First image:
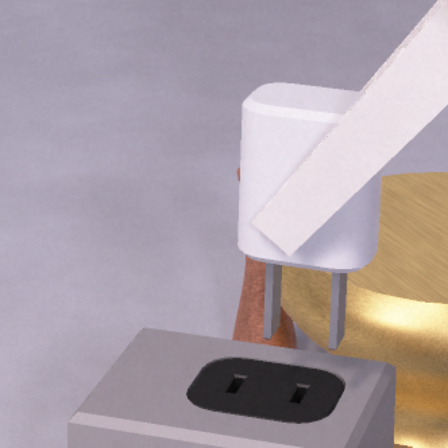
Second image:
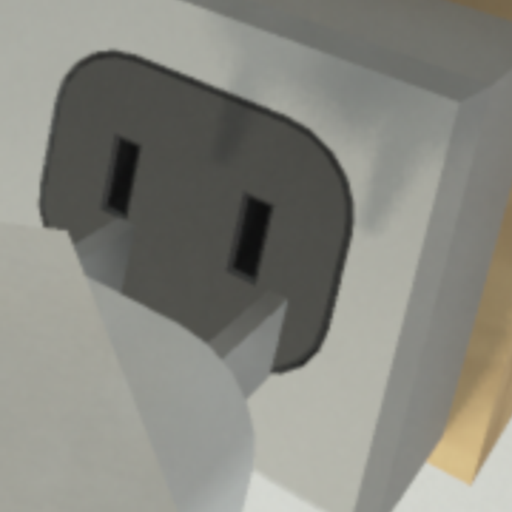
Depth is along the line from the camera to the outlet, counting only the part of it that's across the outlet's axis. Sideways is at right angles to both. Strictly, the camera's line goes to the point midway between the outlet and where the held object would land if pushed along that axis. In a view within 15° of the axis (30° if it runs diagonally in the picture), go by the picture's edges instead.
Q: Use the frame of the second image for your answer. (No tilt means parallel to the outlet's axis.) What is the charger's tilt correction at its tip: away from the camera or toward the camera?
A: The tip needs 2° toward the camera.
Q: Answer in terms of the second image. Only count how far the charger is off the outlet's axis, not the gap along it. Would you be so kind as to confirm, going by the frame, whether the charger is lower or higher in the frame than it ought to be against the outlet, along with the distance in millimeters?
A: Lower, 5.8 mm
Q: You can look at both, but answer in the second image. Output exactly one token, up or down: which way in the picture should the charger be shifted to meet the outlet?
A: up
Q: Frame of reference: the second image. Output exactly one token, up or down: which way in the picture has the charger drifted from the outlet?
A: down
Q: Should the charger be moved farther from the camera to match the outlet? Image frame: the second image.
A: Yes
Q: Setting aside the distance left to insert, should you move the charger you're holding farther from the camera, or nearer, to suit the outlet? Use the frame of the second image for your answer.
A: Farther
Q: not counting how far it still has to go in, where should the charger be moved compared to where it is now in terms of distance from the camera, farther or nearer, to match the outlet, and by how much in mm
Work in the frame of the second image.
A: farther, 4.3 mm
